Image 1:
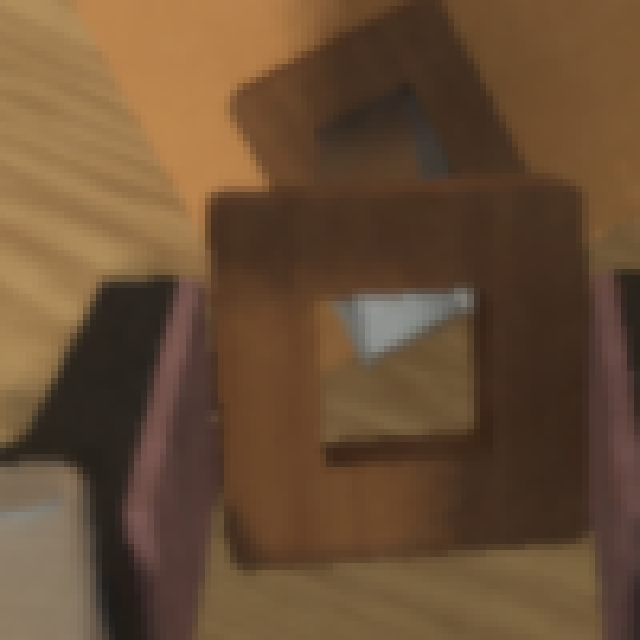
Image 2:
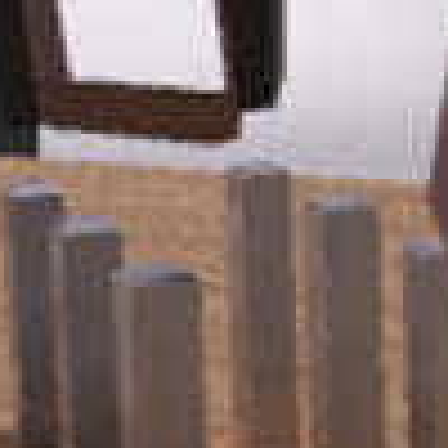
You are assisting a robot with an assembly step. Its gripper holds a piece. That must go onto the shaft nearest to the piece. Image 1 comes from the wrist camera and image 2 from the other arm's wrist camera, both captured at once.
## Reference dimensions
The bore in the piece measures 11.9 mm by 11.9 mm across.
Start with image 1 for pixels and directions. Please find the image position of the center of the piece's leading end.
(391, 357)
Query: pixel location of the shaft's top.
(394, 288)
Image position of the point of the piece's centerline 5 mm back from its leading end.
(401, 372)
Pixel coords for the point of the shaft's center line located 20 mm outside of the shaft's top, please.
(400, 362)
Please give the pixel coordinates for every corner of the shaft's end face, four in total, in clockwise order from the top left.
(325, 267), (417, 221), (463, 309), (373, 354)
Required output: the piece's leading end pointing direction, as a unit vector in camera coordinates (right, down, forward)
[-0.20, -0.24, 0.95]
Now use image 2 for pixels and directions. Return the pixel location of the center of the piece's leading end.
(146, 134)
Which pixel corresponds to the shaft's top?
(155, 269)
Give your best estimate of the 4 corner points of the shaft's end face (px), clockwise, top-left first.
(122, 266), (174, 261), (189, 271), (135, 276)
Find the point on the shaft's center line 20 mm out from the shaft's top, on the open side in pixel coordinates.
(149, 141)
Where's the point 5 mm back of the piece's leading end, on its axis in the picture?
(149, 102)
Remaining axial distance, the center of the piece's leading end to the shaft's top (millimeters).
21.0 mm
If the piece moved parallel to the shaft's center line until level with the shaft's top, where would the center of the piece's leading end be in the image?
(152, 268)
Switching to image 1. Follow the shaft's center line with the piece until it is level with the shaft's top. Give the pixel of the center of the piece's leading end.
(386, 280)
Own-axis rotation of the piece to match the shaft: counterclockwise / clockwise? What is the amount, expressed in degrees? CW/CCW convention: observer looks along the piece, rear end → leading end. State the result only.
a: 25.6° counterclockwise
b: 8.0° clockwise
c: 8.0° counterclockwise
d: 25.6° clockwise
a
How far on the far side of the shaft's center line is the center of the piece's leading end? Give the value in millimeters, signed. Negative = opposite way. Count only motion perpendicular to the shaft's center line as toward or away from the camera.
-0.7
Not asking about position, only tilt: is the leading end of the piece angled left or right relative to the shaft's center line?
Left
